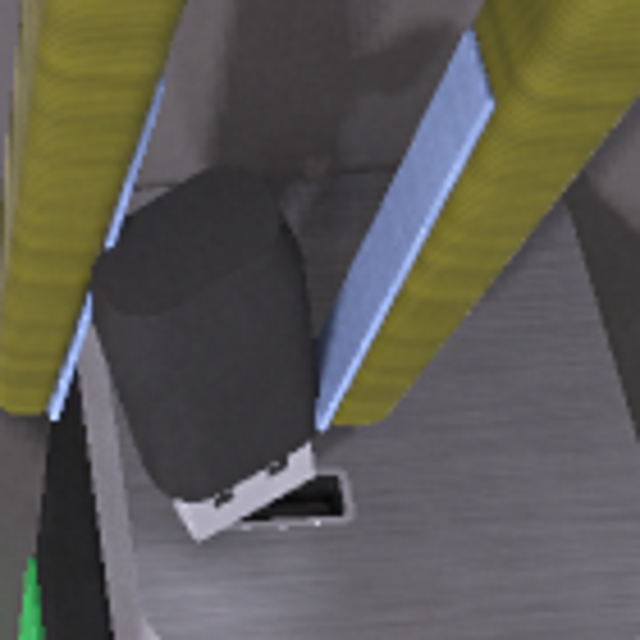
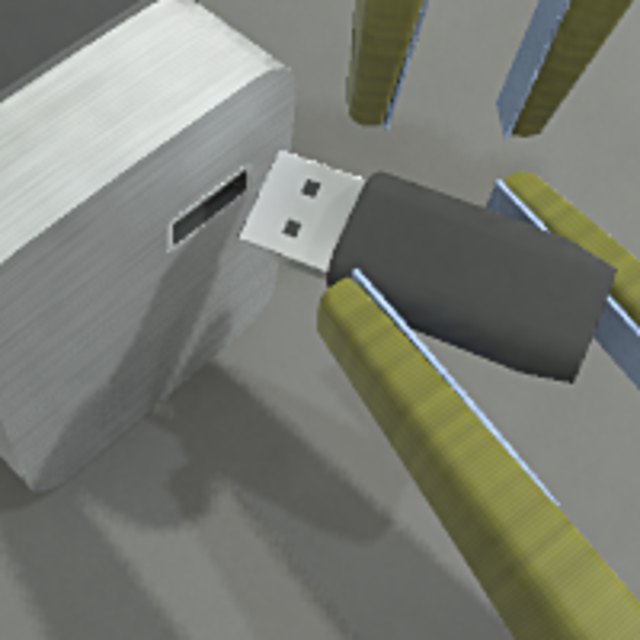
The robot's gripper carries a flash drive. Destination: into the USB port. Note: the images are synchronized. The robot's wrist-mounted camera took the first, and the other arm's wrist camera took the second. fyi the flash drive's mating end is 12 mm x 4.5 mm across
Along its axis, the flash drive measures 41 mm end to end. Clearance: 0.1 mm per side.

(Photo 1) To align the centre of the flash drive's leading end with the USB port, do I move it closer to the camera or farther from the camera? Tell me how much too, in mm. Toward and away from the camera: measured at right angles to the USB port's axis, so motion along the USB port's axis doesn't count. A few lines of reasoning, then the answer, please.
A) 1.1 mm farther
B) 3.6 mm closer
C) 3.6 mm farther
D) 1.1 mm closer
Photo 1: tip at (244, 491), USB port at (277, 499)
Photo 2: tip at (262, 200), USB port at (210, 207)
Let g be the gap along the axis, d the offset away from photo 1's camera, and s the offset to the right in photo 1
s ≈ -3.0 mm
In photo 1 it looks -0.1 mm out along the axis: 0.6 g + 0.8 d + 0.01 s = -0.1
In photo 2 it looks 4.2 mm out along the axis: 0.91 g + 0.28 d - 0.32 s = 4.2
Solving: g = 4.7 mm, d = -3.6 mm
Answer: C

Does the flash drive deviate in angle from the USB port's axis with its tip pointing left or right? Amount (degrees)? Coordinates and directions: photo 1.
Right, 12°

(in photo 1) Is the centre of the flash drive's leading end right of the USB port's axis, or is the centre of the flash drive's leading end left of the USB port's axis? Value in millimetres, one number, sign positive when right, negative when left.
-3.0

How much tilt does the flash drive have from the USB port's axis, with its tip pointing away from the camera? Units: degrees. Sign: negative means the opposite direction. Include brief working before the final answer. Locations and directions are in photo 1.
Tip at (244, 491)
30 mm back along its center line: (204, 323)
If it were straight, that would be at (311, 258)
The difference has a component of 72.8 px closer to the camera
At about 10.17 px/mm, that's 72.8 / 10.17 = 7.2 mm
Its tail end leans asin(7.2 / 30) = 14° that way, so its tip points farther from the camera
Answer: 14

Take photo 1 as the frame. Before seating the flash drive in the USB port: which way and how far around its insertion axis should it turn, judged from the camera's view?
clockwise 21°

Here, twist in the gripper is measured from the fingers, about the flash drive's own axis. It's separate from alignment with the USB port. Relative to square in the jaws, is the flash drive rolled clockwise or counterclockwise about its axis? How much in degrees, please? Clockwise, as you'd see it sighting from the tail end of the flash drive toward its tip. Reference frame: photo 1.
Counterclockwise, 24°
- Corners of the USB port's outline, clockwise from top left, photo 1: (208, 483), (338, 474), (346, 515), (215, 524)
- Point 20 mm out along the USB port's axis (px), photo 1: (321, 358)
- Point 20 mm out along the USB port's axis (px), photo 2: (331, 311)
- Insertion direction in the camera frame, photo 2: [-0.69, -0.64, 0.33]
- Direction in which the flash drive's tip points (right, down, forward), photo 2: [-0.86, -0.37, 0.35]
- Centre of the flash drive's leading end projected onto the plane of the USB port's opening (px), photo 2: (235, 177)
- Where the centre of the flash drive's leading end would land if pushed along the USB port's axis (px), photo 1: (236, 521)

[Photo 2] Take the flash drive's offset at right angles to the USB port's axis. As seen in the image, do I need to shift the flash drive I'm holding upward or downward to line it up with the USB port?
downward

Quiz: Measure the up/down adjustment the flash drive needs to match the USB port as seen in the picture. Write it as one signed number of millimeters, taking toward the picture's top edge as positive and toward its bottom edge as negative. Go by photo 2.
-4.7 mm
